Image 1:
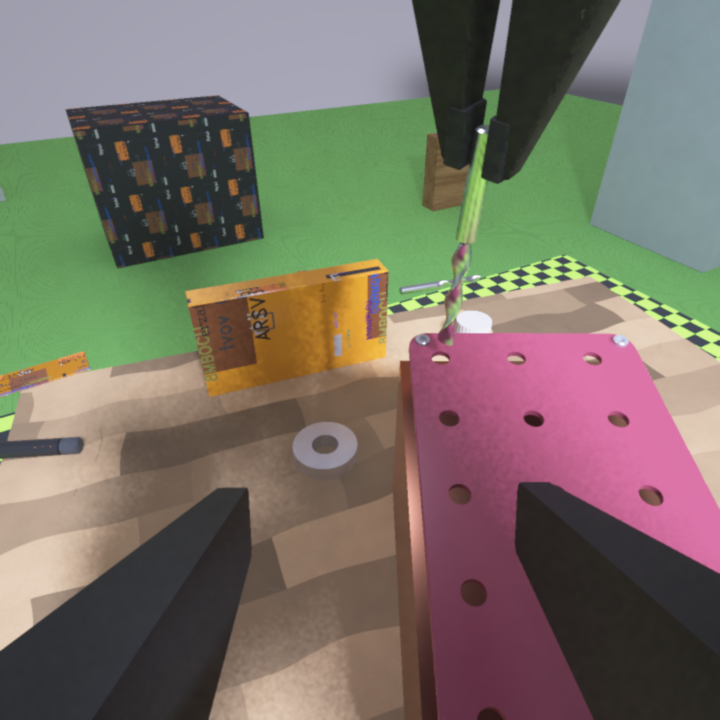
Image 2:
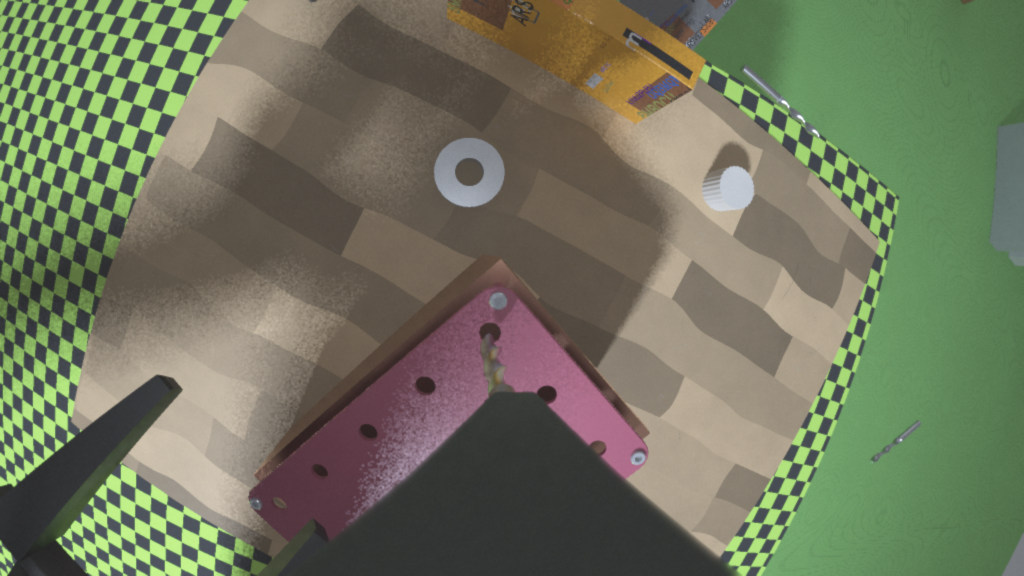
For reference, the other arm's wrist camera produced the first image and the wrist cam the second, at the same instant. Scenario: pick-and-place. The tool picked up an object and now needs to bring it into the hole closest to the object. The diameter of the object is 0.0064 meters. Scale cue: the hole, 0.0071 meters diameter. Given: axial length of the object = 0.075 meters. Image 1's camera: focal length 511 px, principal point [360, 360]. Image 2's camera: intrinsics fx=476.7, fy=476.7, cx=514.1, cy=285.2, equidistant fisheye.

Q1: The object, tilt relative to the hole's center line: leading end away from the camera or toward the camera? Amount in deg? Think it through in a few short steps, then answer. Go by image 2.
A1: Leading end at [489, 343]
30 mm back along its center line: [498, 377]
If it were straight, that would be at [487, 379]
The difference has a component of 2.5 px toward the camera
At about 3.78 px/mm, that's 2.5 / 3.78 = 0.7 mm
Its back end leans asin(0.7 / 30) = 1° that way, so its leading end points away from the camera
So: 1 deg away
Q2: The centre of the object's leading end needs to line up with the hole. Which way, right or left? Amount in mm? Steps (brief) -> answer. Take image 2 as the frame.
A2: Leading end at [489, 343], hole at [490, 332]
Gap along the axis ≈ 9.1 mm
Pushed straight in, it lands at [490, 334]
Its miss has a component of 0.2 px right
Scale that way ≈ 3.1 px/mm
Offset = 0.2 / 3.1 = 0.1 mm
So: 0.1 mm left
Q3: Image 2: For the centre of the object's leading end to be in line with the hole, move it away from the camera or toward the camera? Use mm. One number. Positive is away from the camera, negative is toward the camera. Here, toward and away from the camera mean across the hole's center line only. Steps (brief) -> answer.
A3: Image 2: leading end at [489, 343], hole at [490, 332]
Image 1: leading end at [445, 341], hole at [440, 357]
Let g be the gap along the axis, d the offset away from image 2's camera, and s the offset to the right in image 2
s ≈ 0.1 mm
In image 2 it looks 3.2 mm out along the axis: 0.28 g + 0.96 d = 3.2
In image 1 it looks 6.2 mm out along the axis: 0.71 g - 0.38 d + 0.59 s = 6.2
Solving: g = 9.0 mm, d = 0.7 mm
So: -0.7
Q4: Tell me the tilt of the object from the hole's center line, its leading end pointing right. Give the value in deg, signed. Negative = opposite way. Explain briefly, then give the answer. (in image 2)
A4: Leading end at [489, 343]
30 mm back along its center line: [498, 377]
If it were straight, that would be at [487, 379]
The difference has a component of 10.8 px right
At about 4.09 px/mm, that's 10.8 / 4.09 = 2.6 mm
Its back end leans asin(2.6 / 30) = 5° that way, so its leading end points left
So: -5
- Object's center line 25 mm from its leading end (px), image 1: [456, 284]
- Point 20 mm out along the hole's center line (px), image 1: [447, 318]
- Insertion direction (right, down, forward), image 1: [0.00, 0.70, 0.72]
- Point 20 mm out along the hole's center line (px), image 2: [488, 352]
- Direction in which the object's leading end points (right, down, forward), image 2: [-0.12, -0.17, 0.98]
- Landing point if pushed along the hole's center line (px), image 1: [442, 358]
